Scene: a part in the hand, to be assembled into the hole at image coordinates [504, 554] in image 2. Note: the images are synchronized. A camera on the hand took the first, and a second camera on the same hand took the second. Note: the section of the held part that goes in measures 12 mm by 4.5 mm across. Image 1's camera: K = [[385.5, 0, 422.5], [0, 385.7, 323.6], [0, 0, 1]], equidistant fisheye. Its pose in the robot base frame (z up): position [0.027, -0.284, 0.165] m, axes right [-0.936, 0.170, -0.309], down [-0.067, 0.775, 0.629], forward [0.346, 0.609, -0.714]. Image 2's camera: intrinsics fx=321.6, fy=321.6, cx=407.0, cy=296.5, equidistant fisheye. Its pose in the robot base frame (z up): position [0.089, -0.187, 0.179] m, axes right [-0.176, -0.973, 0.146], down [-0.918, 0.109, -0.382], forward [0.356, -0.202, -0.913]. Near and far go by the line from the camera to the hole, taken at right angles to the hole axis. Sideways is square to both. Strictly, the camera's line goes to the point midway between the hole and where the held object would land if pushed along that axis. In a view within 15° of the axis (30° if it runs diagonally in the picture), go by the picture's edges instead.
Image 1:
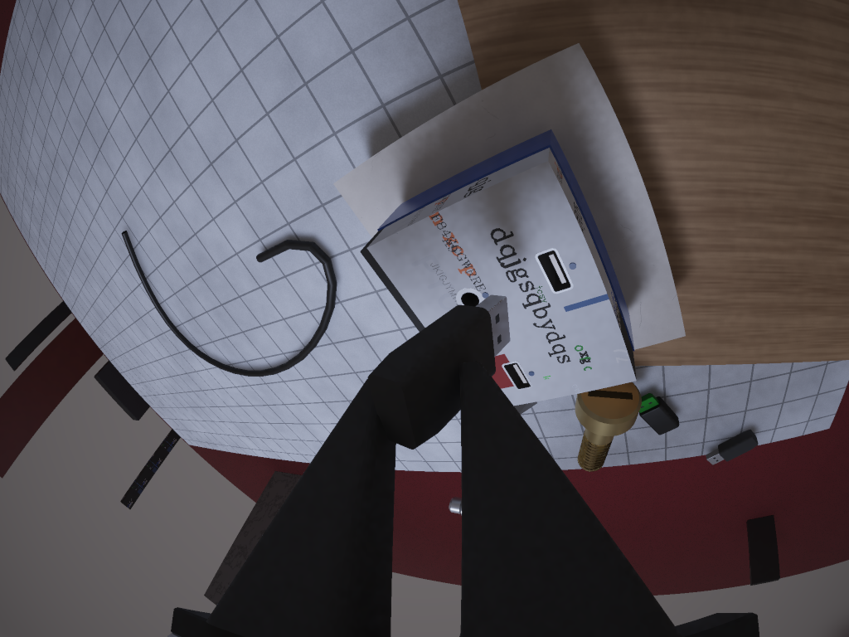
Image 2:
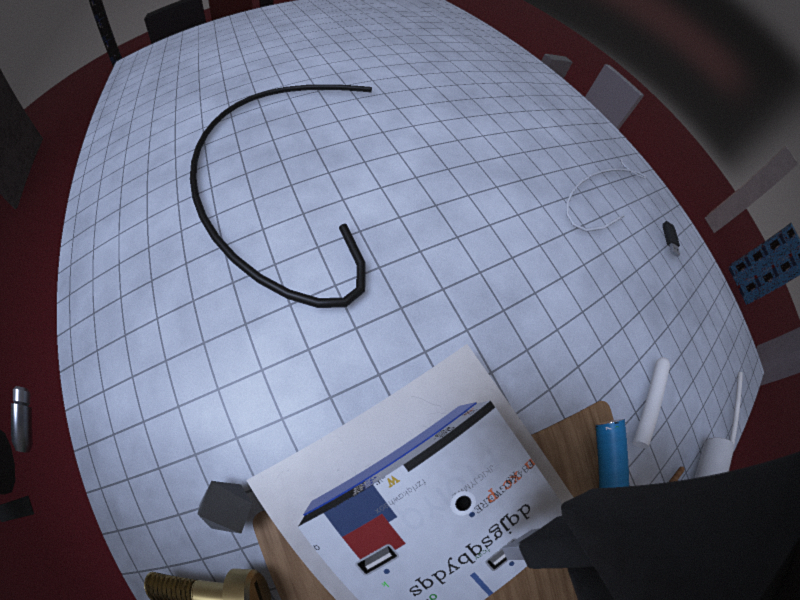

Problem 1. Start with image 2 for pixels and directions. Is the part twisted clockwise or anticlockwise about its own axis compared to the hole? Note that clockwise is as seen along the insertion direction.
clockwise
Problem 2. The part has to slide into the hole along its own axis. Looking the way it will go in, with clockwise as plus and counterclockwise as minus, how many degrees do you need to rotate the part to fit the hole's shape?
-18°
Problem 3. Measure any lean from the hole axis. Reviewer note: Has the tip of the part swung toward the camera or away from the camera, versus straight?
The tip has swung 7° away from the camera.
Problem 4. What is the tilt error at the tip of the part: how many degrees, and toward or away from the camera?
7° away from the camera
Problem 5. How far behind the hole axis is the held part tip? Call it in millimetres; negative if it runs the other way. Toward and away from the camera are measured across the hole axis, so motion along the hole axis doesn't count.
-11.1
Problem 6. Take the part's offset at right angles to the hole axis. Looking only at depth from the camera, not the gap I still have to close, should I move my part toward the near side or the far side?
Toward the far side.
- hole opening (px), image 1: x=554, y=271
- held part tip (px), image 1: x=500, y=318
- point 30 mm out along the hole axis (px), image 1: x=548, y=345
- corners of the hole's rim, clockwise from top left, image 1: x=536, y=255, x=554, y=249, x=571, y=287, x=554, y=292
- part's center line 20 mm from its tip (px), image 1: x=456, y=357
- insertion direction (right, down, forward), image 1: [0.31, -0.63, 0.71]
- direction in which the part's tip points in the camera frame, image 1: [0.60, -0.41, 0.69]
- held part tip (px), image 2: x=519, y=544
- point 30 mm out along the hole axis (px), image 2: x=547, y=586
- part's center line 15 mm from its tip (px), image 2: x=552, y=541
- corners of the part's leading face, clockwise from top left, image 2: x=501, y=547, x=531, y=529, x=536, y=541, x=507, y=560
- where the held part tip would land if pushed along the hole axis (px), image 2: x=494, y=528
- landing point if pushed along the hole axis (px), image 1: x=511, y=275
